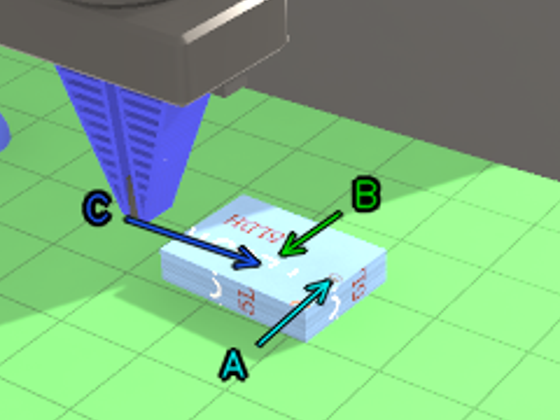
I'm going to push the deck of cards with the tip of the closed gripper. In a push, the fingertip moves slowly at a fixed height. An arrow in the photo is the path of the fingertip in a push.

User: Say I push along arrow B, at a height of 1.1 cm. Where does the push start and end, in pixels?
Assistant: From (338, 214) to (283, 253)

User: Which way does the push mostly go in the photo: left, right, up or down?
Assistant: left

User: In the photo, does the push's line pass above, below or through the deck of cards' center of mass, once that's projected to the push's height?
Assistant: Through it

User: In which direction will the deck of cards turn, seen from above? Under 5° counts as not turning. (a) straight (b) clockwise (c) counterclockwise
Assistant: a
